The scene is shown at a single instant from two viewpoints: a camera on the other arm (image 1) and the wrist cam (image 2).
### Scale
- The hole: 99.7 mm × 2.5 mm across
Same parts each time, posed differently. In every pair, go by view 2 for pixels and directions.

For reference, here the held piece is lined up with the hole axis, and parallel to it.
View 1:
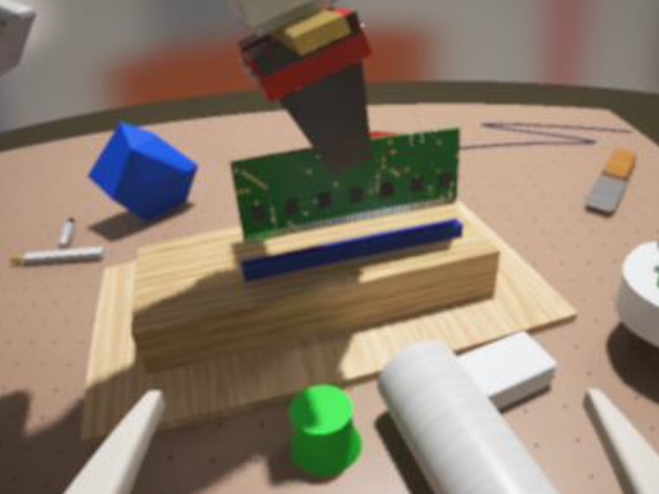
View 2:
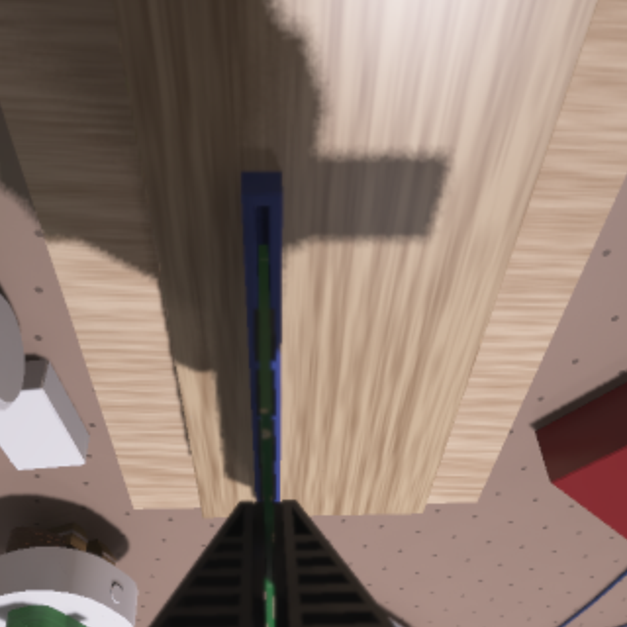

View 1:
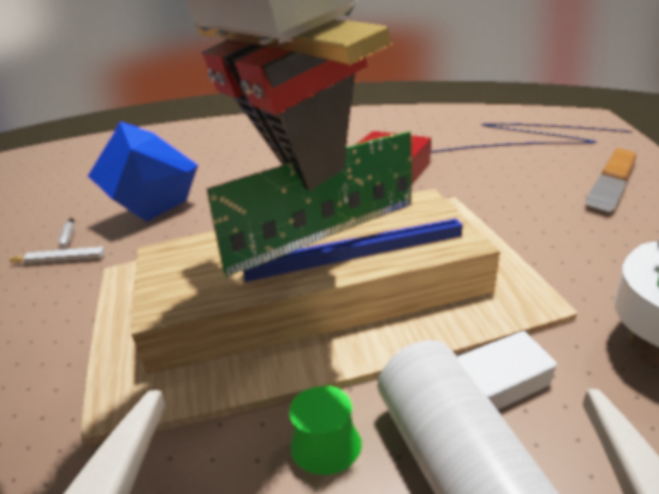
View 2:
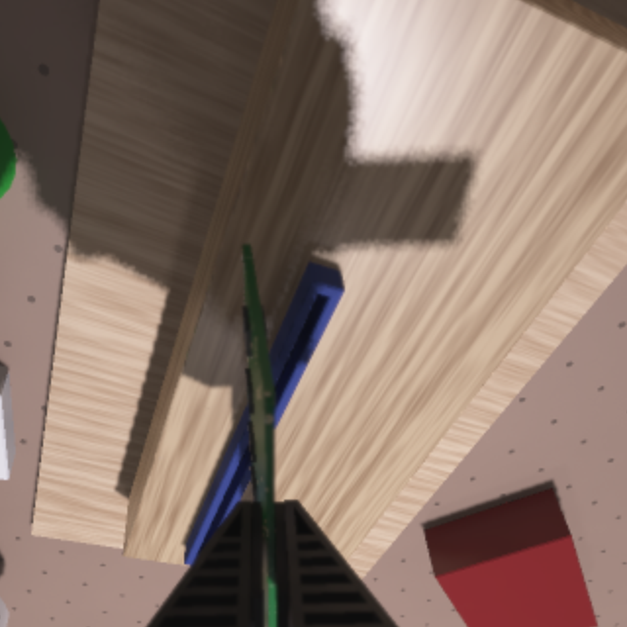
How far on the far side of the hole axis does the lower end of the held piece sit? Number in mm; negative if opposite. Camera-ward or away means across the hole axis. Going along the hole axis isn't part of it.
-14
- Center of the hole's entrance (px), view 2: (247, 457)
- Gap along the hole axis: 7 mm

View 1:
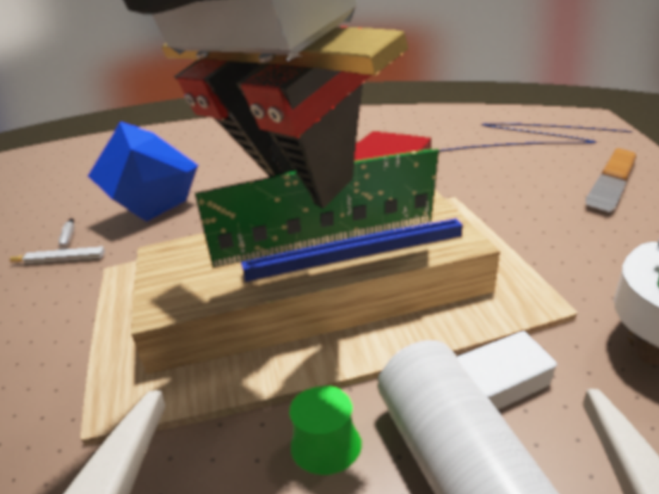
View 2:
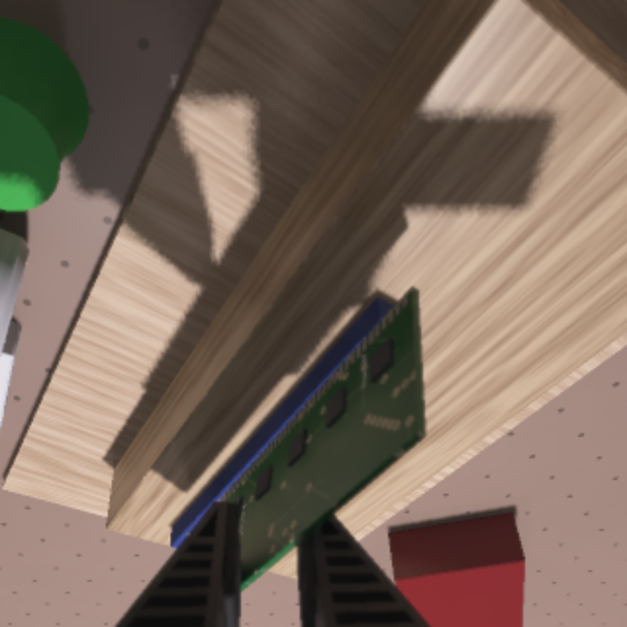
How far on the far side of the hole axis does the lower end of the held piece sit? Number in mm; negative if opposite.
-16
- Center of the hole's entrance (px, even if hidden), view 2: (264, 462)
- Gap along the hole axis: 6 mm

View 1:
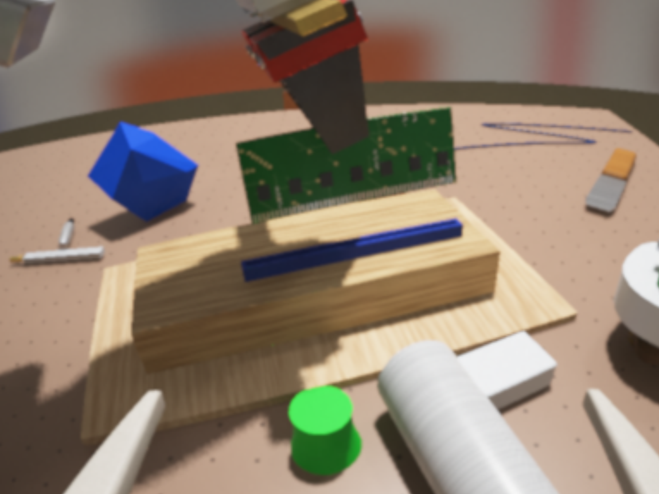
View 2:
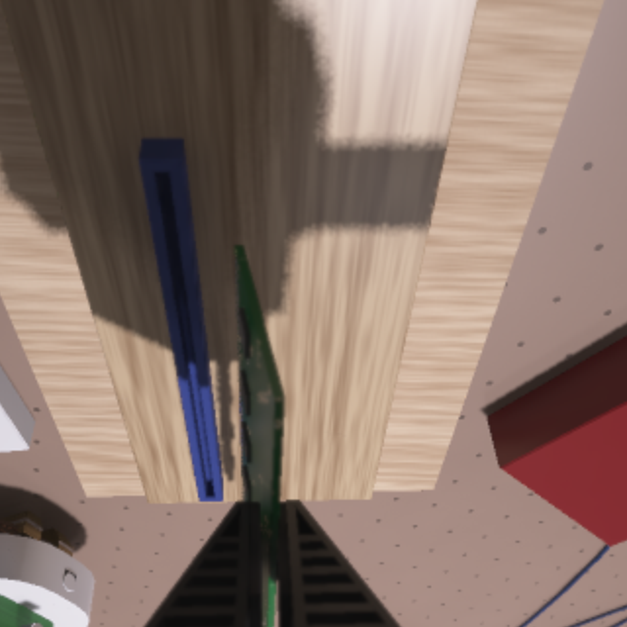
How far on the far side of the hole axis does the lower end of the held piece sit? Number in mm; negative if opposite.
+4
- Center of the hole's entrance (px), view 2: (192, 379)
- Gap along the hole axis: 13 mm

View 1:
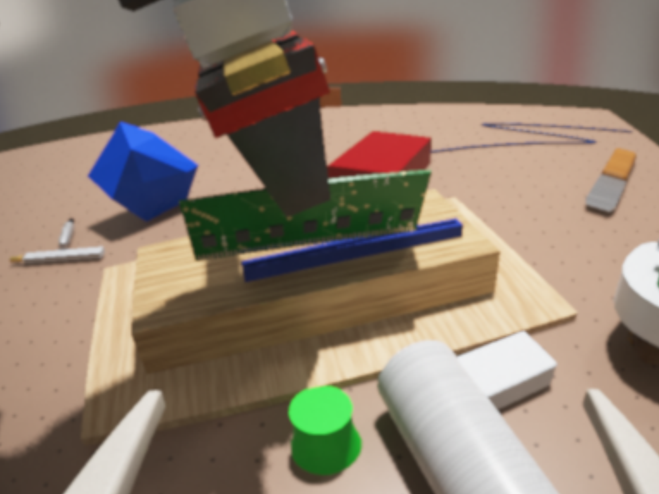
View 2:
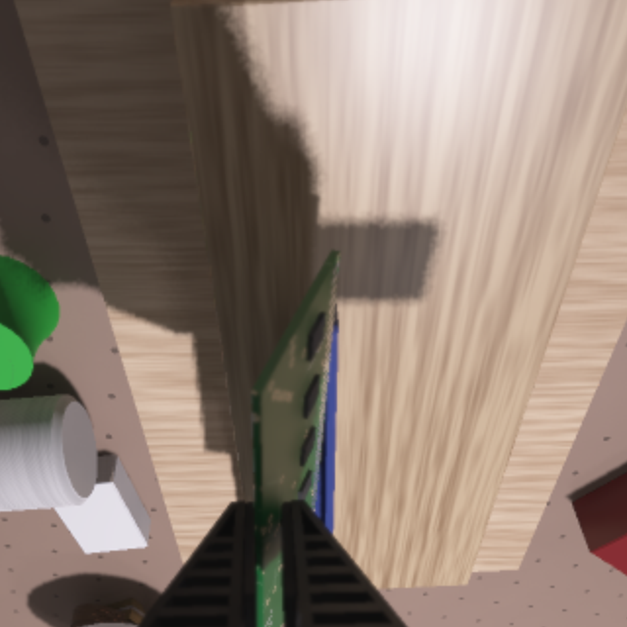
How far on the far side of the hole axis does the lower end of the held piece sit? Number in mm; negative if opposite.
-22
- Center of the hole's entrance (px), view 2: (320, 490)
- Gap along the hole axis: 4 mm

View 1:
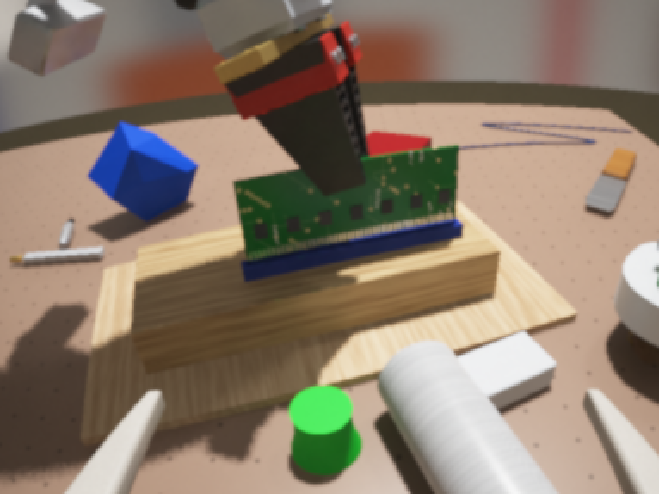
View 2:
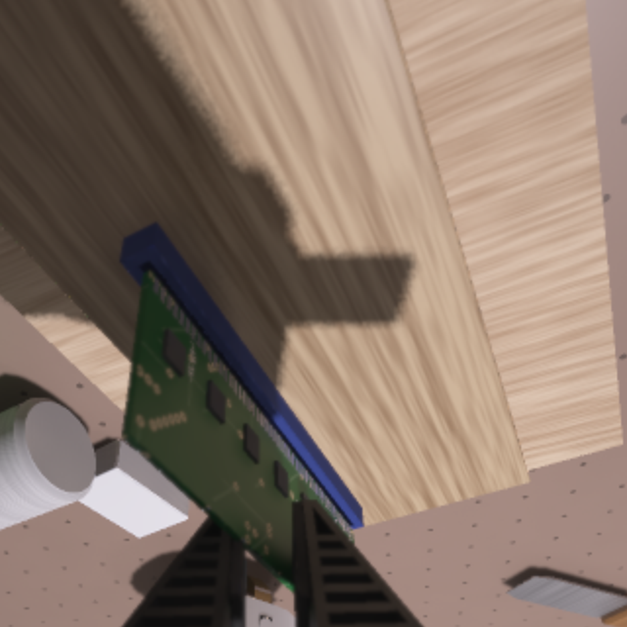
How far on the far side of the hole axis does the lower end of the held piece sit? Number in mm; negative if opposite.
0
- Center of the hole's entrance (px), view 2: (272, 428)
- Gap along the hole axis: 1 mm
